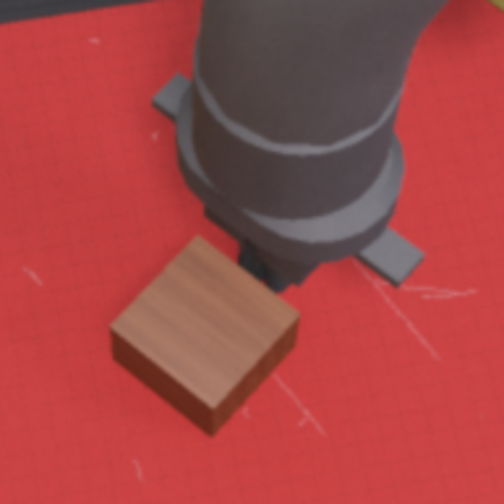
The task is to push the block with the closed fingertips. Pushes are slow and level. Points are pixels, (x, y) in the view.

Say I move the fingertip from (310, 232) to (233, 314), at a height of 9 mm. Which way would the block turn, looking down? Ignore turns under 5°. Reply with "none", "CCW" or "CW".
none
